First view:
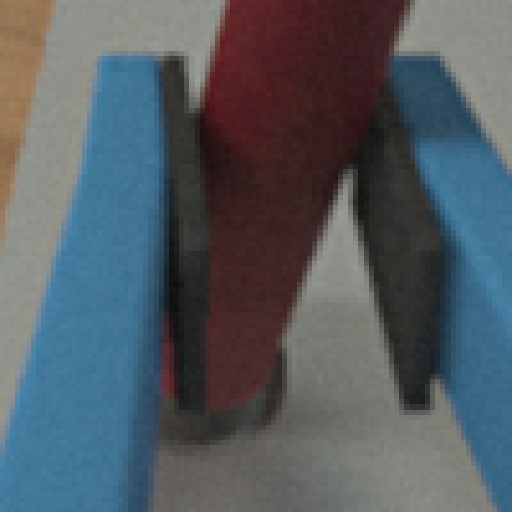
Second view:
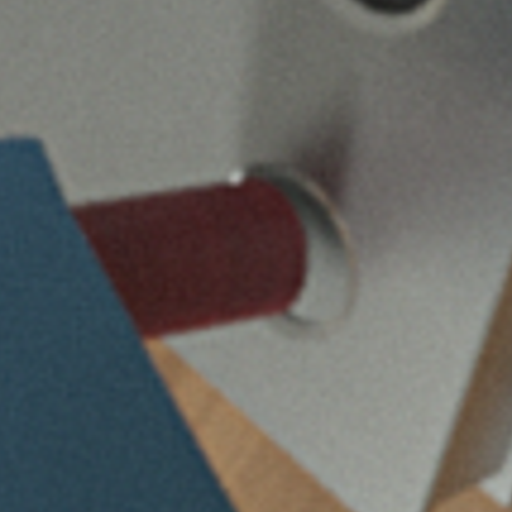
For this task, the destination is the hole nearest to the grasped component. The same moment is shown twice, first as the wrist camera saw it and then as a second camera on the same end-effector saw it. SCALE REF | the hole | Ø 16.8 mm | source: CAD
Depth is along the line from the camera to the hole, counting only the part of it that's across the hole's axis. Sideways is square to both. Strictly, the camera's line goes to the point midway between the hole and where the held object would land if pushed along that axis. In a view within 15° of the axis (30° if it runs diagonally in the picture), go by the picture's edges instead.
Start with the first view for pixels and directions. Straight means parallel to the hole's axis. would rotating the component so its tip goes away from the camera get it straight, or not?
yes

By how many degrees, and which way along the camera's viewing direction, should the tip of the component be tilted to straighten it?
6.0° away from the camera
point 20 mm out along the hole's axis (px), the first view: (204, 286)
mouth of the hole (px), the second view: (285, 252)
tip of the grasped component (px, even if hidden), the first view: (201, 352)
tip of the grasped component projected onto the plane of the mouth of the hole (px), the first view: (201, 356)
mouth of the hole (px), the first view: (193, 365)
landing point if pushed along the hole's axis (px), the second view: (278, 241)
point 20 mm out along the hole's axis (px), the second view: (149, 303)

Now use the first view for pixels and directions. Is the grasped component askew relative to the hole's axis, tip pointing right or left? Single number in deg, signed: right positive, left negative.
-5.0

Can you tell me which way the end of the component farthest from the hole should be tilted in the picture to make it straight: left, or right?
Left
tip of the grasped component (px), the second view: (273, 243)
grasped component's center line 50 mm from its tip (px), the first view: (288, 88)
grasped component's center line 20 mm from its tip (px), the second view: (127, 269)

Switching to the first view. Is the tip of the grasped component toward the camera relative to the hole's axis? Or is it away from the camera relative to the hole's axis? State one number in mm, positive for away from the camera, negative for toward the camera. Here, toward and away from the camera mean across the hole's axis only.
1.1

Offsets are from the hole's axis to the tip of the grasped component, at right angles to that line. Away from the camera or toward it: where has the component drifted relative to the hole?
Away from it

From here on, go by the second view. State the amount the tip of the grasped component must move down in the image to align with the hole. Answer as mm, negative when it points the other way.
1.3

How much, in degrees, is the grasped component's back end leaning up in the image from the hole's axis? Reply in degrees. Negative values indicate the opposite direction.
7.8
